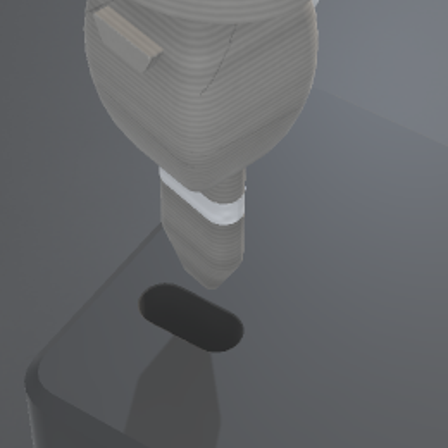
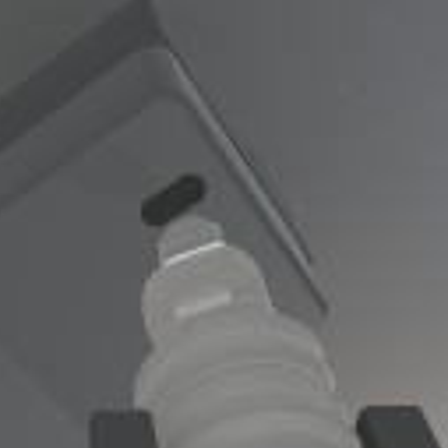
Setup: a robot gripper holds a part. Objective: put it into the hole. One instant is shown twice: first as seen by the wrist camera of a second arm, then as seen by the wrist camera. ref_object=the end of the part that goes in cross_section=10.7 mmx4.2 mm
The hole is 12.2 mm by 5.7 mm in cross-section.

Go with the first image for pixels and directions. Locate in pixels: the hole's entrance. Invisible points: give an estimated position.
(190, 317)
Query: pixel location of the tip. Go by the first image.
(202, 274)
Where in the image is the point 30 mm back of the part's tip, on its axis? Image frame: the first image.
(201, 65)
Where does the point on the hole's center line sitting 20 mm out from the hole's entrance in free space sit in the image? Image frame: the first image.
(188, 190)
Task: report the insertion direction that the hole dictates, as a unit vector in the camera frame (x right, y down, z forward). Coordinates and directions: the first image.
[-0.04, 0.66, 0.75]
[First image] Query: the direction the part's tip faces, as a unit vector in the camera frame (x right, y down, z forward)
[-0.04, 0.66, 0.75]
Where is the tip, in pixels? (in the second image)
(184, 223)
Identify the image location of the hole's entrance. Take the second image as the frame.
(173, 201)
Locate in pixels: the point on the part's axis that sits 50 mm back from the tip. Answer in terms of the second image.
(232, 401)
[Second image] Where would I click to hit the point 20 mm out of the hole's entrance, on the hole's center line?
(188, 258)
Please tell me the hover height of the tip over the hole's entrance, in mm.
4.7 mm
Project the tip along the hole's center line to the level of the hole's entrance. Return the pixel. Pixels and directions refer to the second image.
(181, 211)
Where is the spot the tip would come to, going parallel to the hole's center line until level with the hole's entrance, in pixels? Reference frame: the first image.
(202, 302)
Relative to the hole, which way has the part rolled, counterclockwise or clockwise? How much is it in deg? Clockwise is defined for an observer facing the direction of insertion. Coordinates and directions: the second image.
Clockwise, 15°
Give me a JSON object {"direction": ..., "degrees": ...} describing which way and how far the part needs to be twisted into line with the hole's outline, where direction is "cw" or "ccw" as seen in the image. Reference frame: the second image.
{"direction": "ccw", "degrees": 15}
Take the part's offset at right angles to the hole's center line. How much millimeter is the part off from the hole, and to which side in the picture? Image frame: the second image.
0.8 mm to the right
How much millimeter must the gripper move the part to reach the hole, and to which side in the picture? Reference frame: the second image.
0.8 mm to the left
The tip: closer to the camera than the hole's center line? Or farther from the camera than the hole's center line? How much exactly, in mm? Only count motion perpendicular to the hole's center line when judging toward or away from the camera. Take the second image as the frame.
Farther, 2.2 mm
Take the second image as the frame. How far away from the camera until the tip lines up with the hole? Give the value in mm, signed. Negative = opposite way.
-2.2
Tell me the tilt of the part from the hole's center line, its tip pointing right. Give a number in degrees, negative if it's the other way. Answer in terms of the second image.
0
